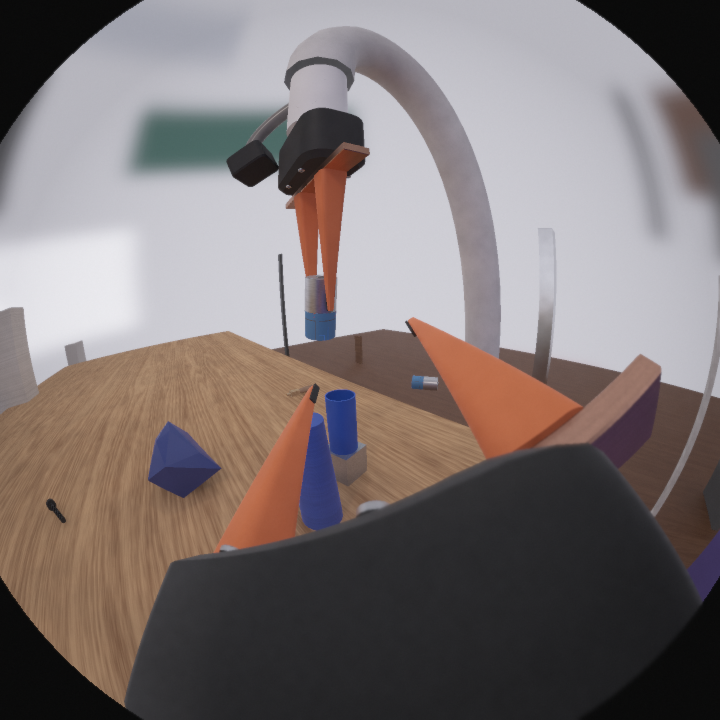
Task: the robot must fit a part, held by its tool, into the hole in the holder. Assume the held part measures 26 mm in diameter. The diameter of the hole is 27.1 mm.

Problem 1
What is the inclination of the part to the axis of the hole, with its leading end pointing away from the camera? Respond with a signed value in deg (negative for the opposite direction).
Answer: 10
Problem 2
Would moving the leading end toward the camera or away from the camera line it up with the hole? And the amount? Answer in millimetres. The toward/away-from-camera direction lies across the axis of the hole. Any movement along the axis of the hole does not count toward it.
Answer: Hard to tell from this view: somewhere between 9.0 mm away and 20.0 mm away. I'd look again from closer, or from another side.
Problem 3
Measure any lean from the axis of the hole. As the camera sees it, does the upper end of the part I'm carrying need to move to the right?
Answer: No
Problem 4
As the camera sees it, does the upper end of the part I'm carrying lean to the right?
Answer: Yes
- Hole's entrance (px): (340, 395)
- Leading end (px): (320, 335)
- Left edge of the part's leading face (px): (305, 335)
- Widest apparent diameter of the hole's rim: 28 px
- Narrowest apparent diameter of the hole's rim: 11 px
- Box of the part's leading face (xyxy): [305, 330, 335, 341]
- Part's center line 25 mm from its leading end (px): (320, 306)
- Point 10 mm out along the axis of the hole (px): (339, 385)
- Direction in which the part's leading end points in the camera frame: [-0.06, 0.90, 0.42]
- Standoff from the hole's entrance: 60.7 mm
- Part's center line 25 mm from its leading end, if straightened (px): (318, 306)
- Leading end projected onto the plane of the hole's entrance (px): (325, 401)
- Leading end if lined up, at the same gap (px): (336, 332)
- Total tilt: 11°
